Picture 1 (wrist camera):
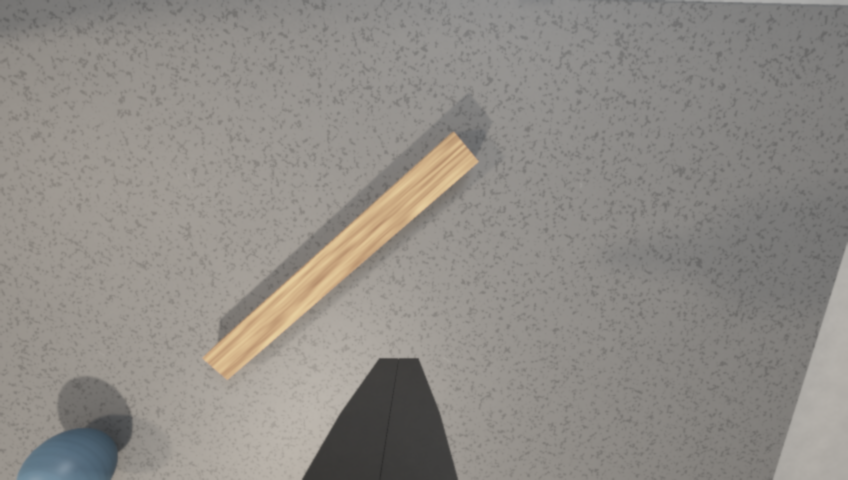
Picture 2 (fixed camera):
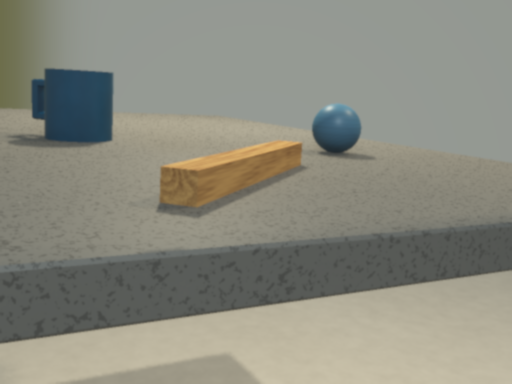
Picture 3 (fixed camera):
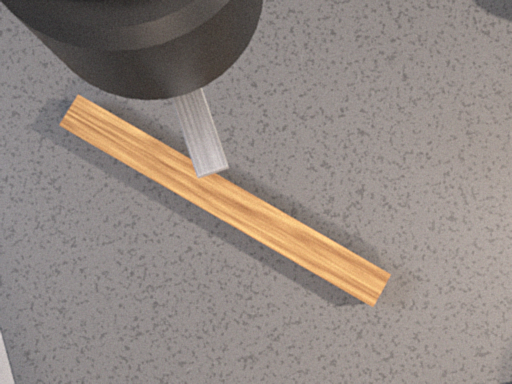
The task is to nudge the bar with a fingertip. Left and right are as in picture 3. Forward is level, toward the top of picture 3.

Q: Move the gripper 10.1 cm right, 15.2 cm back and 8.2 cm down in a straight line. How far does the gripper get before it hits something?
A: All the way
